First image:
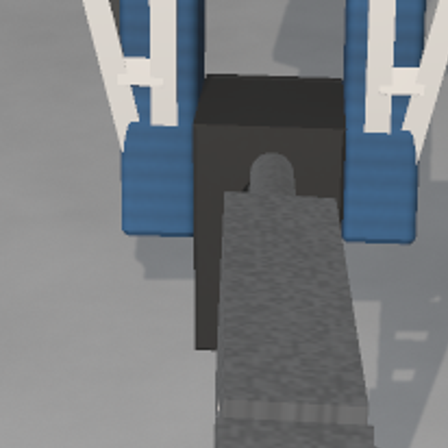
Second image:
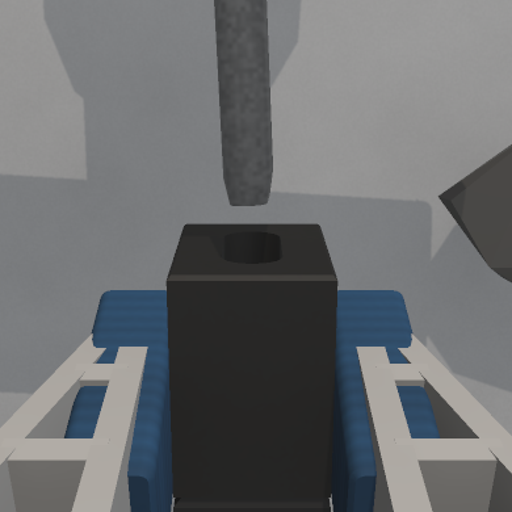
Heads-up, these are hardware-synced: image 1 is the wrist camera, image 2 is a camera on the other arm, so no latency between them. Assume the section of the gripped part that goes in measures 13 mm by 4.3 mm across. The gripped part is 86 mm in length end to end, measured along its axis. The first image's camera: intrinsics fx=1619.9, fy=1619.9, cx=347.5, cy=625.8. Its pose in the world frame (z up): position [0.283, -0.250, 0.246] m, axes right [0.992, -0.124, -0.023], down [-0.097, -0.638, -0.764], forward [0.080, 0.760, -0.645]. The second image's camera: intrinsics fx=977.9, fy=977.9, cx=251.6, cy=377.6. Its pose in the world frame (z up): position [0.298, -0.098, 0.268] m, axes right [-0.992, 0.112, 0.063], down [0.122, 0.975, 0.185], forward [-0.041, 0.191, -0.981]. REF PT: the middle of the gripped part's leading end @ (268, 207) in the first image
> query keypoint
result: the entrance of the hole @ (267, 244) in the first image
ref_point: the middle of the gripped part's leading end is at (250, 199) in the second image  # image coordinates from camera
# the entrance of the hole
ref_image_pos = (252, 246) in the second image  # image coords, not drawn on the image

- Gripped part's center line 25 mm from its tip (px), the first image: (274, 306)
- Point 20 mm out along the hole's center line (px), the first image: (263, 307)
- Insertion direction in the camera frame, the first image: [-0.02, -0.51, 0.86]
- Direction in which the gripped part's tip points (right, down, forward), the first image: [-0.06, -0.56, 0.82]
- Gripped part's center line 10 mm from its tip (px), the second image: (245, 91)
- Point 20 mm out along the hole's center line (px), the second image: (252, 42)
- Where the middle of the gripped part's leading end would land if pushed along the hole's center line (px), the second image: (250, 259)
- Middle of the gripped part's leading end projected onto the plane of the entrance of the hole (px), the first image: (270, 192)

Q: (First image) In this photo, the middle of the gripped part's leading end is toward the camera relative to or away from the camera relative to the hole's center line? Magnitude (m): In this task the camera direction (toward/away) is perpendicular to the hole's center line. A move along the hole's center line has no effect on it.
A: 0.006 m toward

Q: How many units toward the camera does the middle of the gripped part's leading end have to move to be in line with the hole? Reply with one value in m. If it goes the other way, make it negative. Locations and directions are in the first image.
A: -0.006

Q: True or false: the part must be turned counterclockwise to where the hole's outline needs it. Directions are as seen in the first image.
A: True

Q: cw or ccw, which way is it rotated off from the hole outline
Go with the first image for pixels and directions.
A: cw

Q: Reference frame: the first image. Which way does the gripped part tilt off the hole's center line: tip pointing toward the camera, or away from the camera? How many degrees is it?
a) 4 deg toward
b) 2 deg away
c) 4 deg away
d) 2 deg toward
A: a

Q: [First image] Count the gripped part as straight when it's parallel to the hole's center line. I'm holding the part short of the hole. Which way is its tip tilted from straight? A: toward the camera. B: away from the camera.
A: A
